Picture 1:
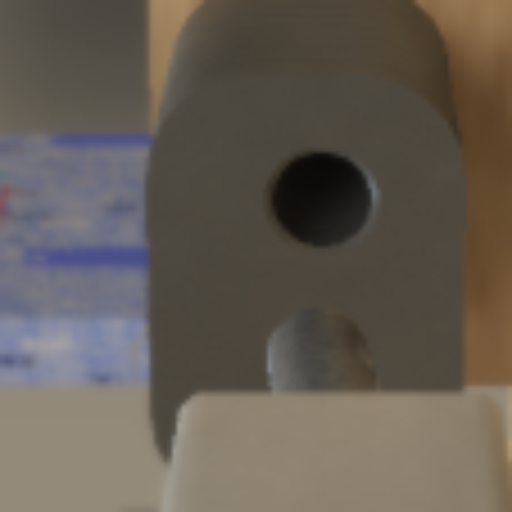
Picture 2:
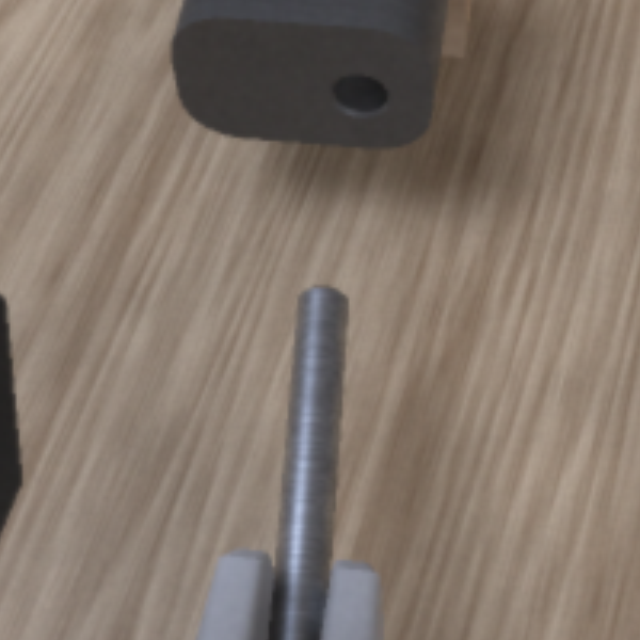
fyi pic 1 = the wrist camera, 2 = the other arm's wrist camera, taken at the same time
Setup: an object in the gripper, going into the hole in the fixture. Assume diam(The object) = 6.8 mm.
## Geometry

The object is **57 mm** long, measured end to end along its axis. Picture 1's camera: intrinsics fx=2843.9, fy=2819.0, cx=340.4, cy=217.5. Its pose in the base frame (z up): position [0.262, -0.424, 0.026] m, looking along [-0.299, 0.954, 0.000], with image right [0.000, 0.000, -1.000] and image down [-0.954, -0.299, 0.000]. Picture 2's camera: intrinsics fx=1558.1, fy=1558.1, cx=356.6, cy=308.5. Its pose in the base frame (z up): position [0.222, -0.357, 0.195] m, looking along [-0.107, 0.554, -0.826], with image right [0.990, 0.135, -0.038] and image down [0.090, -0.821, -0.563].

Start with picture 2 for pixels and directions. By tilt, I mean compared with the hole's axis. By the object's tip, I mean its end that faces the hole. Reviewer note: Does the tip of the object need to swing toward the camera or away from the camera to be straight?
The tip needs to swing 4° away from the camera.
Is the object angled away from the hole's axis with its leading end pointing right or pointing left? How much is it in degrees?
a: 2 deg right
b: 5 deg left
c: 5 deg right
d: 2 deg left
b
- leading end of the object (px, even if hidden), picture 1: [316, 353]
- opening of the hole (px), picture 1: [321, 201]
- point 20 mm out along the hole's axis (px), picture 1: [320, 281]
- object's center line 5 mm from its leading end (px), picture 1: [321, 373]
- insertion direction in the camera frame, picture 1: [0.00, -0.30, 0.95]
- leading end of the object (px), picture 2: [324, 295]
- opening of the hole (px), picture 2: [359, 96]
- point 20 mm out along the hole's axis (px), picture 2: [340, 205]
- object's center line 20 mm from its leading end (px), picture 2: [313, 433]
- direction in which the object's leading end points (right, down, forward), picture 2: [0.06, -0.87, 0.50]
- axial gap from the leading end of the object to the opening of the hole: 35.3 mm
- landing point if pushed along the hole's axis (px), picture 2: [359, 95]
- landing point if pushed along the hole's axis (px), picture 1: [319, 201]
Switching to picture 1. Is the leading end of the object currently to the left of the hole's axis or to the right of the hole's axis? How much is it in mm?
left, 0.2 mm
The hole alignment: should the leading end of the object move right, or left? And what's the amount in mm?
right, 0.2 mm
